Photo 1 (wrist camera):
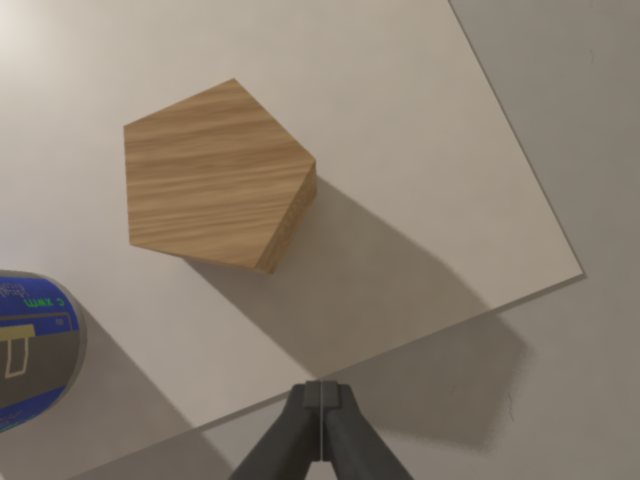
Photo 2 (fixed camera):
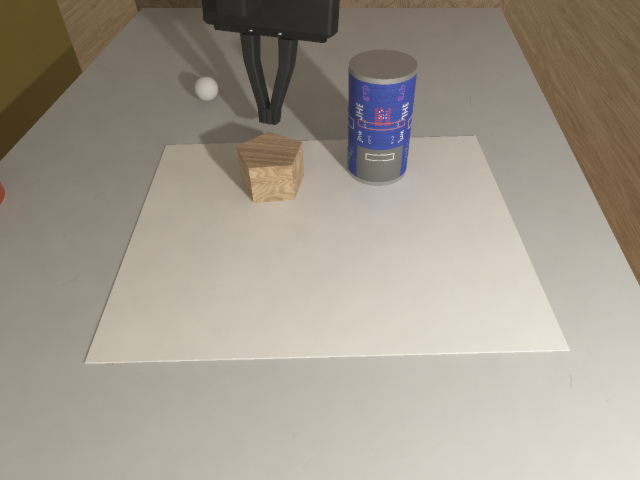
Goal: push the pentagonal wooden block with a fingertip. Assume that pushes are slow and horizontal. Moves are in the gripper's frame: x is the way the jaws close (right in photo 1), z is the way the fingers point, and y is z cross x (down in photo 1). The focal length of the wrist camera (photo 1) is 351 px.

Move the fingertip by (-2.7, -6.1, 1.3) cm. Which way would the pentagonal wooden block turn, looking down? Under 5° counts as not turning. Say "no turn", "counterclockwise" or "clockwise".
no turn
